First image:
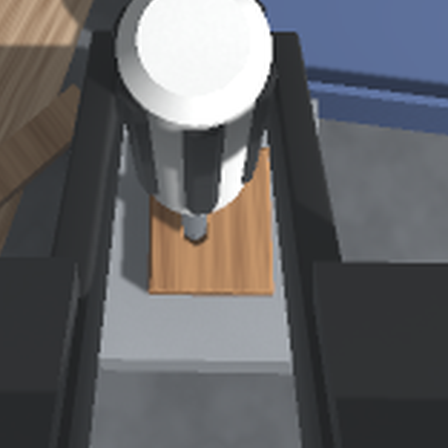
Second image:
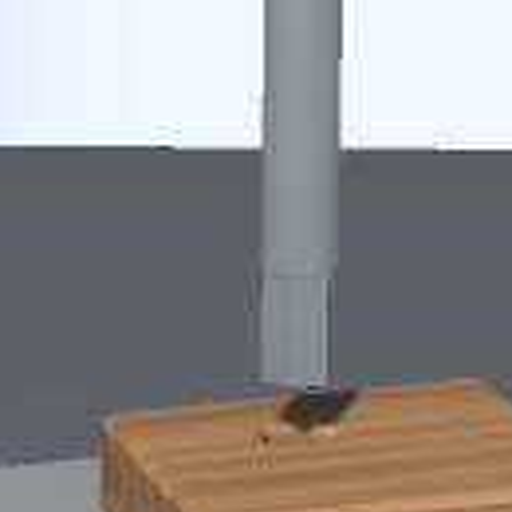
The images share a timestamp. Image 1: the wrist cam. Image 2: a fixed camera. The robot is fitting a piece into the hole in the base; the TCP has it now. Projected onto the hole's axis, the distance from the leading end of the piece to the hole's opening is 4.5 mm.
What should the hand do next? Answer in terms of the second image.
It's lined up and straight, so slide it straight in.
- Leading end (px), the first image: [194, 227]
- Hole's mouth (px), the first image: [194, 230]
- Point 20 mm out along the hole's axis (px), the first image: [194, 217]
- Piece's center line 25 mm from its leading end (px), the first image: [194, 209]
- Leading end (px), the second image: [297, 382]
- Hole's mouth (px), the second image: [295, 434]
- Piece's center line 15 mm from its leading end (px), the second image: [300, 205]
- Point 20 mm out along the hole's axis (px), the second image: [298, 200]
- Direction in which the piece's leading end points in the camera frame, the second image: [0.02, 0.89, 0.45]
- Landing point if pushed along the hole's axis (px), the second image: [297, 434]
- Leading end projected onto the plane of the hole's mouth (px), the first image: [194, 230]

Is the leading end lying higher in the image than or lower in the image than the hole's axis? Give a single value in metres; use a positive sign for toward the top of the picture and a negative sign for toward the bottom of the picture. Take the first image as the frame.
0.000
